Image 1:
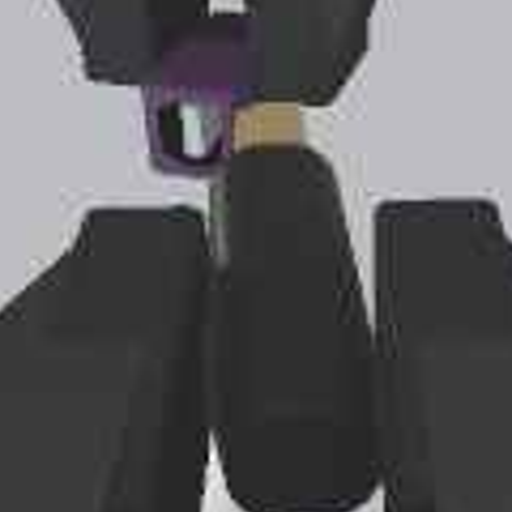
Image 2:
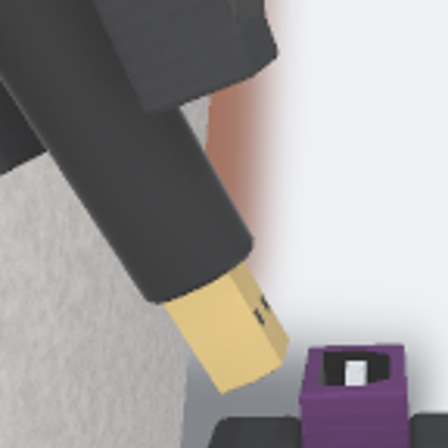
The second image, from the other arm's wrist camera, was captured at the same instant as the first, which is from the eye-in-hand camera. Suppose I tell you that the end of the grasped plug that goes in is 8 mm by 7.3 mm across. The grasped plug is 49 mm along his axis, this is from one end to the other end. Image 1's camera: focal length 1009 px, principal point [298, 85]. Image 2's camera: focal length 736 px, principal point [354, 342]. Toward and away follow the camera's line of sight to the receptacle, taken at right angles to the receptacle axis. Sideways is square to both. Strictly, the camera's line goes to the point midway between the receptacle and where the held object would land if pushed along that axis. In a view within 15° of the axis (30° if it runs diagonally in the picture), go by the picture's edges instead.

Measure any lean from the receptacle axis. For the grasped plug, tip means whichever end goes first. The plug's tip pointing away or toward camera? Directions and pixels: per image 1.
away

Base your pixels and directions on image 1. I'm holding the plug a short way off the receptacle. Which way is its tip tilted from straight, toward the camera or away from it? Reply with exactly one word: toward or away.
away

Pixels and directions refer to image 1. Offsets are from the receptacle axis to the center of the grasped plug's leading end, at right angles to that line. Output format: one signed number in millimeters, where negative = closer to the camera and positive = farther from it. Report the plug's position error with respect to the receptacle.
-8.3

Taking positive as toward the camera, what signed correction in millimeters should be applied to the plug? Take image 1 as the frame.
-8.3 mm

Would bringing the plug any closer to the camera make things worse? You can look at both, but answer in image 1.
Yes

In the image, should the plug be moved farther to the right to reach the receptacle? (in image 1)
No

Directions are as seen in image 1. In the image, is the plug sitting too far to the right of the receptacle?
Yes

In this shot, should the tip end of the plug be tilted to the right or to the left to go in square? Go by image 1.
It should be tilted to the right.

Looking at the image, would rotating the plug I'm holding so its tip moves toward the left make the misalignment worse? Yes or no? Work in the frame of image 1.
Yes
